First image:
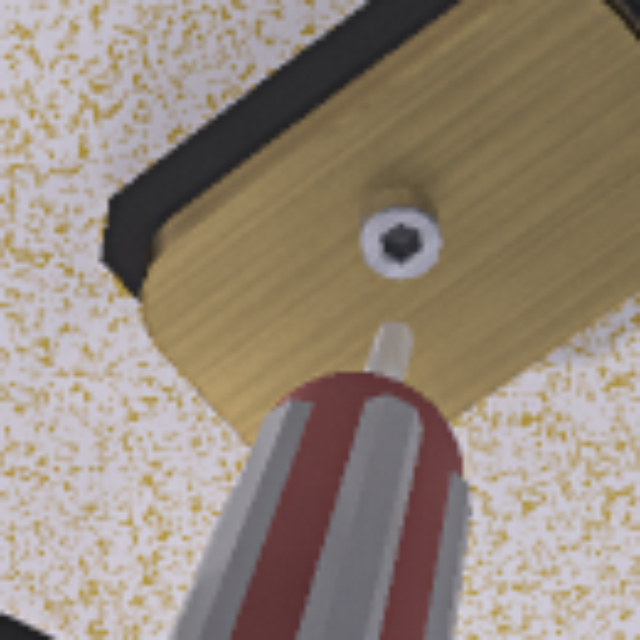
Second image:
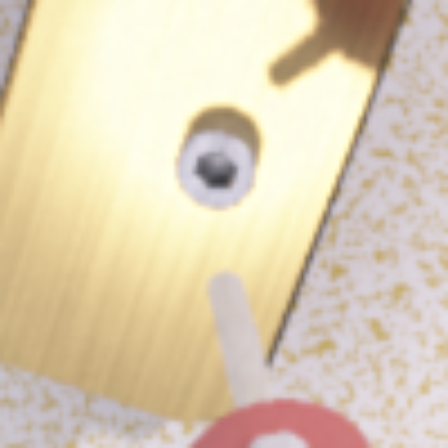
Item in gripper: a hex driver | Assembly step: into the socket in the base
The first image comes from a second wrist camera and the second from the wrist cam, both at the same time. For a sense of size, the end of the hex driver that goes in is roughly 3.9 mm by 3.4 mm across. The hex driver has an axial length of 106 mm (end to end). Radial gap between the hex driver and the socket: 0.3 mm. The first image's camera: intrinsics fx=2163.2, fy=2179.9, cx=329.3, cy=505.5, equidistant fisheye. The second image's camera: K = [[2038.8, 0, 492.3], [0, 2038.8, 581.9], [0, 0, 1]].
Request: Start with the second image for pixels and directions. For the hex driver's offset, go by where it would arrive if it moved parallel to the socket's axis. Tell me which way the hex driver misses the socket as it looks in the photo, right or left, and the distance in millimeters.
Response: Right, 3.8 millimeters

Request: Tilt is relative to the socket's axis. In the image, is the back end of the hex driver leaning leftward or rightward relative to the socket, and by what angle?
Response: Rightward, 12°

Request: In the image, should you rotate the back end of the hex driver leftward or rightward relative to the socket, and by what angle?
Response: Leftward, 12°

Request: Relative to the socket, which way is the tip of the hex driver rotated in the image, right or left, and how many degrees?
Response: Left, 12 degrees
